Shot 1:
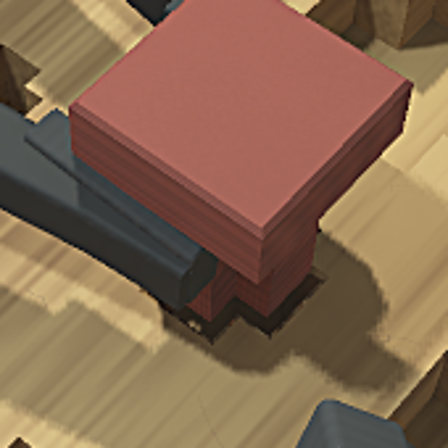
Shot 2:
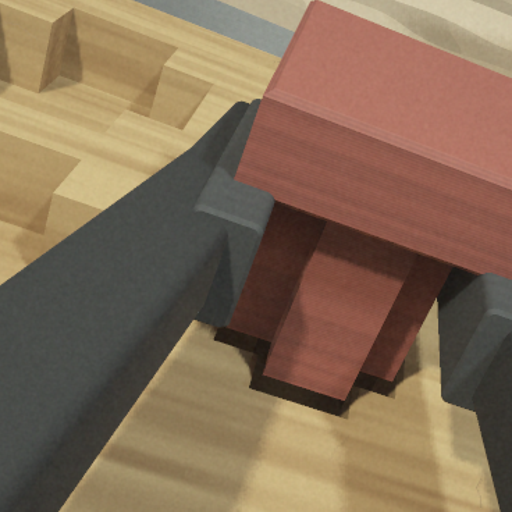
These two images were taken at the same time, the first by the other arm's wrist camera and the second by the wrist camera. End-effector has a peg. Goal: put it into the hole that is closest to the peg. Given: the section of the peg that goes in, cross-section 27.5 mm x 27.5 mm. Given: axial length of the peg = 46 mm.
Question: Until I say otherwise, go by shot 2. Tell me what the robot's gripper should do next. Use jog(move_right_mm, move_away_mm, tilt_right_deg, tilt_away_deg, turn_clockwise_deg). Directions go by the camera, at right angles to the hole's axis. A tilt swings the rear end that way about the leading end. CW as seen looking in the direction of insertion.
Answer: jog(0.1, 0.6, 0, 0, 0)
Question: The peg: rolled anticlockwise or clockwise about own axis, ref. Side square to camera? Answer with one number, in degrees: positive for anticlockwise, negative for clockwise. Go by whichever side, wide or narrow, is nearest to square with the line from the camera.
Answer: +8.1
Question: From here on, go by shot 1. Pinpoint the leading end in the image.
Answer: (229, 252)
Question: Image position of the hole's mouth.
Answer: (231, 260)
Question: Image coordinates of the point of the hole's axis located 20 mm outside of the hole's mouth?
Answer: (236, 197)
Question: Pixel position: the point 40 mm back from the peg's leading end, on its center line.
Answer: (240, 115)
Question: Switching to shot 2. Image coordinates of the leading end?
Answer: (316, 328)
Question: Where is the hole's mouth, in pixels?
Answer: (314, 334)
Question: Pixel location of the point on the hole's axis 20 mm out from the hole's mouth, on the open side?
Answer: (356, 240)
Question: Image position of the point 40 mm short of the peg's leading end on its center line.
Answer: (408, 123)
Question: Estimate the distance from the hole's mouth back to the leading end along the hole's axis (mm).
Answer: 1.7 mm
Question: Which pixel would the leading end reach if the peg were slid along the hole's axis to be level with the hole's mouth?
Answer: (312, 336)
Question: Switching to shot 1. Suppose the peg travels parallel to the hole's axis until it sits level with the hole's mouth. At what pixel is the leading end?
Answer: (229, 257)
